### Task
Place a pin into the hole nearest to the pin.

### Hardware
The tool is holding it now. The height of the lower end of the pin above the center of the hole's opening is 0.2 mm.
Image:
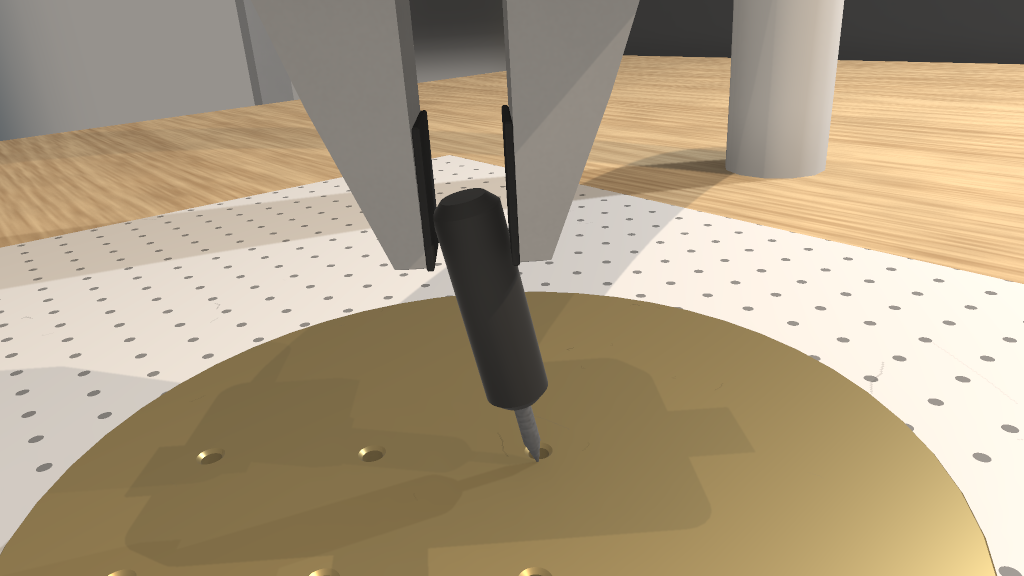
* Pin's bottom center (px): (537, 461)
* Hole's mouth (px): (538, 450)
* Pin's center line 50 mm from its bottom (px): (470, 223)
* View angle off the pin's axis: 52.6°
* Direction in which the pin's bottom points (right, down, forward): [0.24, 0.89, 0.40]
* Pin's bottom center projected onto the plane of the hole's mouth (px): (537, 462)
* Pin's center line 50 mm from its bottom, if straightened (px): (525, 213)
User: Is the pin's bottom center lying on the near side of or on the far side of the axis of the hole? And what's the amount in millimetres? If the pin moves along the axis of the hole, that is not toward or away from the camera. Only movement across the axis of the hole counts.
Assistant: Near side, 3.7 mm
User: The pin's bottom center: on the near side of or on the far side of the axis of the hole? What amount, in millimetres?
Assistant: Near side, 3.7 mm
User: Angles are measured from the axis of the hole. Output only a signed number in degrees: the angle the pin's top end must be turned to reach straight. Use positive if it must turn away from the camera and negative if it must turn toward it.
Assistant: 1.8
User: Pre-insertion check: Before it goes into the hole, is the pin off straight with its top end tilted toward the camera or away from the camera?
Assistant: Its top end is tilted 1.8° toward the camera.
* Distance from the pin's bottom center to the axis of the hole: 3.7 mm
